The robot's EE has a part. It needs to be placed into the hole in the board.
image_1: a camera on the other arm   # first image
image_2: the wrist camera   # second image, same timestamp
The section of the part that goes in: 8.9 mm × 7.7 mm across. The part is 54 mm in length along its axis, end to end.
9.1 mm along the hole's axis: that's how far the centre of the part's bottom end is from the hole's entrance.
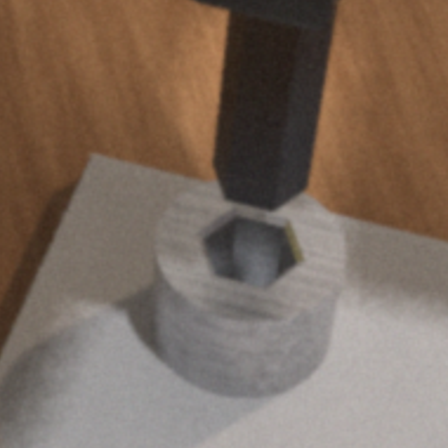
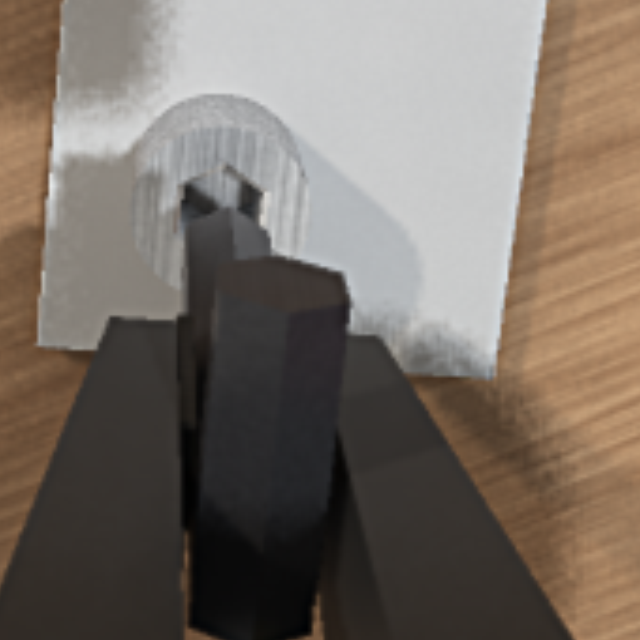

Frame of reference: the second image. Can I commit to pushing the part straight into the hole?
Yes. It's lined up and straight, so slide it straight in.
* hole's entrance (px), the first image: (250, 246)
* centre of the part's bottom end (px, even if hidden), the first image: (259, 180)
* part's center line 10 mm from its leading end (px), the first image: (269, 101)
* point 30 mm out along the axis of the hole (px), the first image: (281, 5)
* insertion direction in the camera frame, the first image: [-0.05, 0.68, 0.73]
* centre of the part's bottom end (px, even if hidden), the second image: (224, 248)
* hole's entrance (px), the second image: (220, 214)
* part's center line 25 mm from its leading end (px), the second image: (236, 368)
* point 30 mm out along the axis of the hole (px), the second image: (233, 347)
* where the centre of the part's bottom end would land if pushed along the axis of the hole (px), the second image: (221, 213)
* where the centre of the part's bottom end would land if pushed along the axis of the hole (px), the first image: (250, 247)
